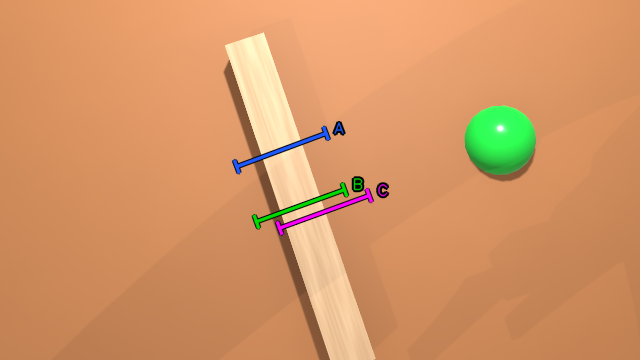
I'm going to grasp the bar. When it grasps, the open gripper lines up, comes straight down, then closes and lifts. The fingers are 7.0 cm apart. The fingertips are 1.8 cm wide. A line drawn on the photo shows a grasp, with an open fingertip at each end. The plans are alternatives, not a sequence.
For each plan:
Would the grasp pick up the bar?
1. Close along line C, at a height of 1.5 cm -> Yes
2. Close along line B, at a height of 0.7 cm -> Yes
